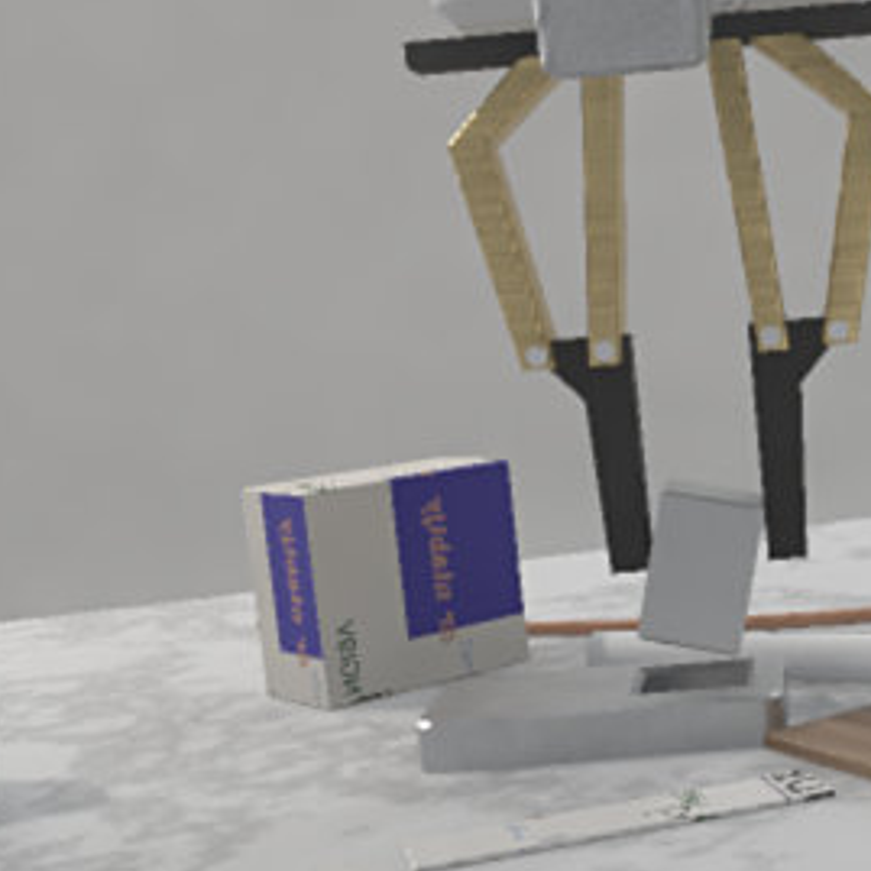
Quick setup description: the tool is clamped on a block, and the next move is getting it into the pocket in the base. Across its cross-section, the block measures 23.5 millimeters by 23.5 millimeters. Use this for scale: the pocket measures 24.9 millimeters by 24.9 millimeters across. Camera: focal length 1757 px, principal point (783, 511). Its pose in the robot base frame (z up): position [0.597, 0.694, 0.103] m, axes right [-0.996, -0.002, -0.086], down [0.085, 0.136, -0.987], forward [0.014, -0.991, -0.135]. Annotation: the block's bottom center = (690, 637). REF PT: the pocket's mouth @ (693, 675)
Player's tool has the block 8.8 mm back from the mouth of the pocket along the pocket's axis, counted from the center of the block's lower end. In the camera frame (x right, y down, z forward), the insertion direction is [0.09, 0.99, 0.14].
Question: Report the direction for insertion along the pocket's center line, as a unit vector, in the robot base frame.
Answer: [0.00, 0.00, -1.00]
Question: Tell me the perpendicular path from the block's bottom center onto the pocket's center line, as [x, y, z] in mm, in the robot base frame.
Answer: [0.1, 0.9, 0.0]
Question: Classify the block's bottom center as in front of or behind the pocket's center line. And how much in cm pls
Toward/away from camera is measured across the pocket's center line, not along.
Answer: Unclear from this view: probably between 0.60 cm in front and 0.90 cm behind. A closer look or another angle would help.
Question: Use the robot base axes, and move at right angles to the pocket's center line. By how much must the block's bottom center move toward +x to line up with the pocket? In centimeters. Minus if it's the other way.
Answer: 0.01
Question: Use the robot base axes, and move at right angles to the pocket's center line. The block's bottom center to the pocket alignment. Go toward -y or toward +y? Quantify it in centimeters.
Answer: Can't tell exactly from this view: probably between 1.00 cm -y and 0.30 cm +y. I'd look again from closer, or from another side.
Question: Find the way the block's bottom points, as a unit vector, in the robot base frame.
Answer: [0.26, 0.00, -0.97]
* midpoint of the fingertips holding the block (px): (710, 561)
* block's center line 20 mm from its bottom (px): (705, 553)
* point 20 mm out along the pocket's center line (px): (685, 591)
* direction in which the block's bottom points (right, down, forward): [-0.17, 0.98, 0.14]
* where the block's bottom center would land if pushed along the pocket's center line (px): (694, 675)
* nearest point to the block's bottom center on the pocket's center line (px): (690, 638)
